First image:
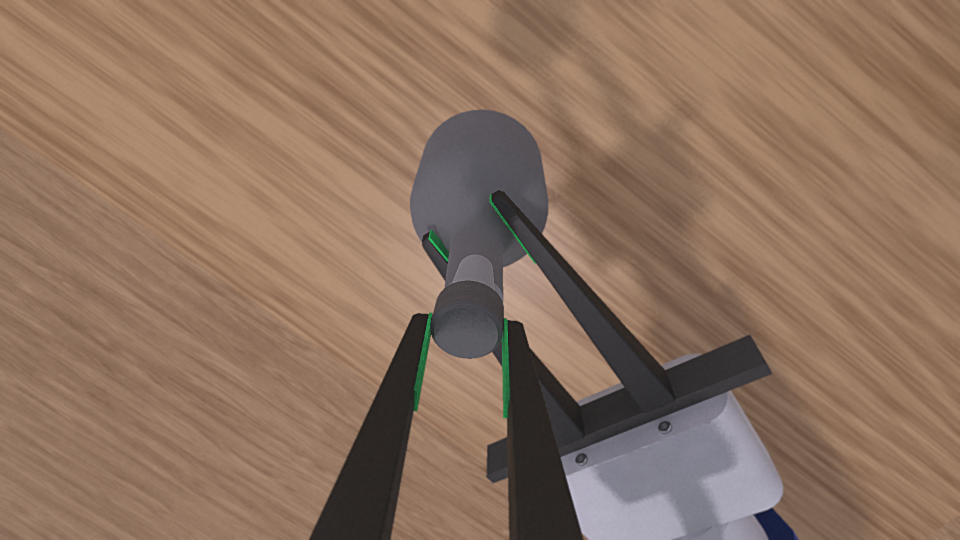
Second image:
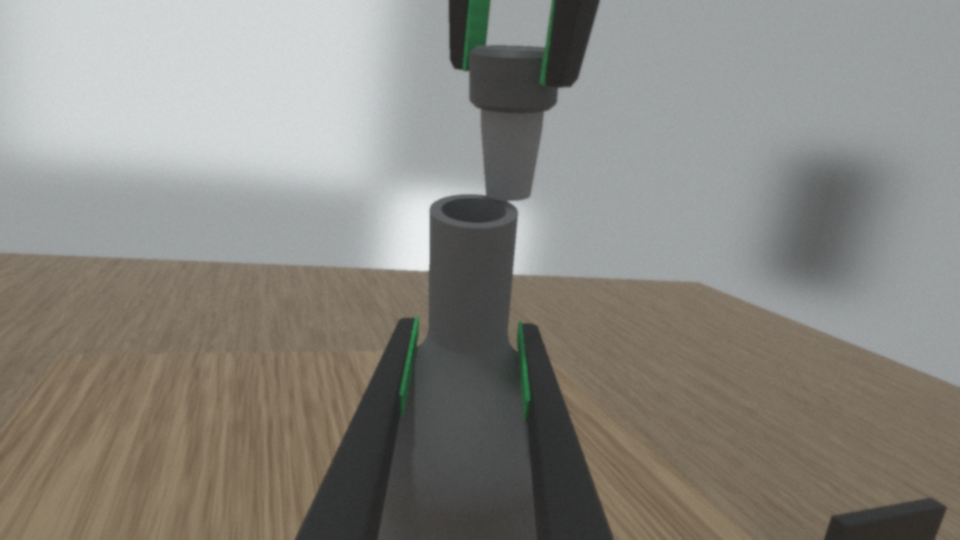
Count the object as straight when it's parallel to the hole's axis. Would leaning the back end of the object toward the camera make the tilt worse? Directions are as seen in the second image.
No

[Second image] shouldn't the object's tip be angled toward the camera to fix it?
no

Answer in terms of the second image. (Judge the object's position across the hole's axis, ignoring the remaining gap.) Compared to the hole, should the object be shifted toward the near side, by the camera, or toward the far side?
Toward the near side, 8.2 mm.

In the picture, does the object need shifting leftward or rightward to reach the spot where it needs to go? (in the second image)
It needs shifting leftward.

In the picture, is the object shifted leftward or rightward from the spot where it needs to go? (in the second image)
It's shifted rightward.

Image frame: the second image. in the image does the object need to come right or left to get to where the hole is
left
